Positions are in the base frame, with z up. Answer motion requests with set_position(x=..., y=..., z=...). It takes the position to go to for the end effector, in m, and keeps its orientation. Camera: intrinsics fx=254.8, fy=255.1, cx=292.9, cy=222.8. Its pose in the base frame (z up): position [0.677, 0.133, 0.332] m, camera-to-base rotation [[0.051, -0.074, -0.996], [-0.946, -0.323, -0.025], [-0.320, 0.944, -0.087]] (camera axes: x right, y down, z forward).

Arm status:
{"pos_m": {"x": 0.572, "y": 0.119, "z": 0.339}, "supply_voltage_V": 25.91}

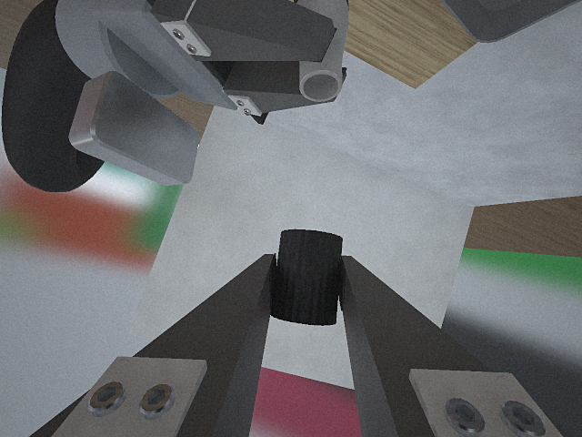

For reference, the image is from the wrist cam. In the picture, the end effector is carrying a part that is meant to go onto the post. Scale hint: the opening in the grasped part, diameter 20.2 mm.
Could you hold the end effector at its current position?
set_position(x=0.572, y=0.119, z=0.339)
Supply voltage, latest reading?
25.91 V
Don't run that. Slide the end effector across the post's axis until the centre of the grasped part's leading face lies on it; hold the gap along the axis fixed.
set_position(x=0.573, y=0.116, z=0.338)
